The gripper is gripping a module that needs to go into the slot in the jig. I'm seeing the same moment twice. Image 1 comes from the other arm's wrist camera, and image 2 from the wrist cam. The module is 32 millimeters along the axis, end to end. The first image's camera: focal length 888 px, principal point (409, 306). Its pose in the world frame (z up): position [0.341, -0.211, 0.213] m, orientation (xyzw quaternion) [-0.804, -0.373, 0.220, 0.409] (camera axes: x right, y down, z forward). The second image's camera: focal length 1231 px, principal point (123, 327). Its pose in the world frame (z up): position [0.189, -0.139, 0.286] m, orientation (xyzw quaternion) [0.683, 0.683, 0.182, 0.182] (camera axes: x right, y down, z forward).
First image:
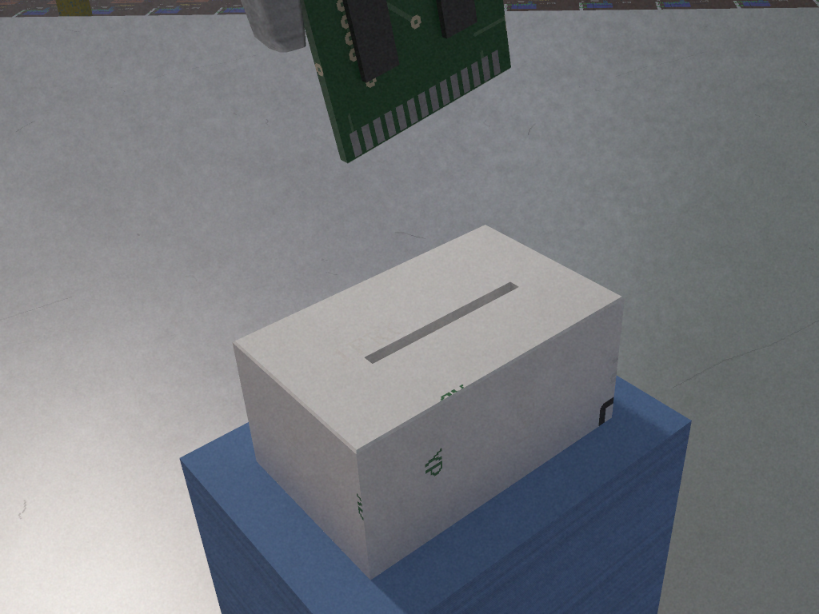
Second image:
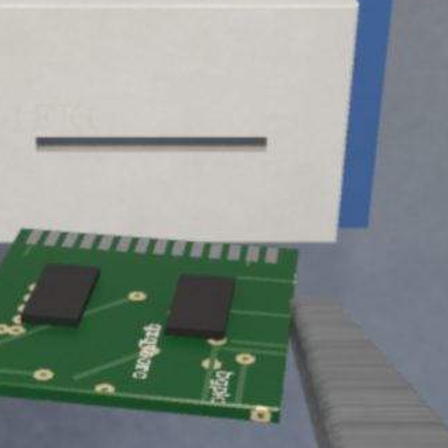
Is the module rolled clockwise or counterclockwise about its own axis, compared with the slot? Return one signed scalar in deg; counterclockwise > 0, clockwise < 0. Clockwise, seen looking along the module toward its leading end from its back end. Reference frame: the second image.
0

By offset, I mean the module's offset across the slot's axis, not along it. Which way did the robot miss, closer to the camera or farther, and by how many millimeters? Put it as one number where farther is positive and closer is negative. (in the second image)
-2 mm

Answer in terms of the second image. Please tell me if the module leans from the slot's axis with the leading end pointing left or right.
right

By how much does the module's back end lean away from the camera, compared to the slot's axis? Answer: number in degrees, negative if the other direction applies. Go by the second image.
-1
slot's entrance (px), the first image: (445, 320)
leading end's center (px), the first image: (429, 112)
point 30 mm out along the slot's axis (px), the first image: (440, 150)
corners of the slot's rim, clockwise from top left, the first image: (364, 357), (510, 281), (519, 286), (372, 363)
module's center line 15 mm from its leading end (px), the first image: (410, 11)
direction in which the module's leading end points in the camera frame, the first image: [0.18, 0.74, 0.65]
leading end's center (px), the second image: (157, 244)
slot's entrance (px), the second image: (151, 144)
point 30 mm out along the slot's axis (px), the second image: (156, 240)
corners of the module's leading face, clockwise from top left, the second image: (21, 227), (299, 248), (297, 261), (22, 240)
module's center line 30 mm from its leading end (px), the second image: (107, 388)
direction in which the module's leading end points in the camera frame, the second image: [0.17, -0.49, 0.86]
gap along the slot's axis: 35 mm
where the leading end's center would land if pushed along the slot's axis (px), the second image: (151, 130)
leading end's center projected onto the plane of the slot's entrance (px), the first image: (437, 315)

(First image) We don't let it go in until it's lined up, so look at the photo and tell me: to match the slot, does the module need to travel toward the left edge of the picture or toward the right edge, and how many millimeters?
Toward the right edge, 1 mm

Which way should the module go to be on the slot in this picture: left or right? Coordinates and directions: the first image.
right
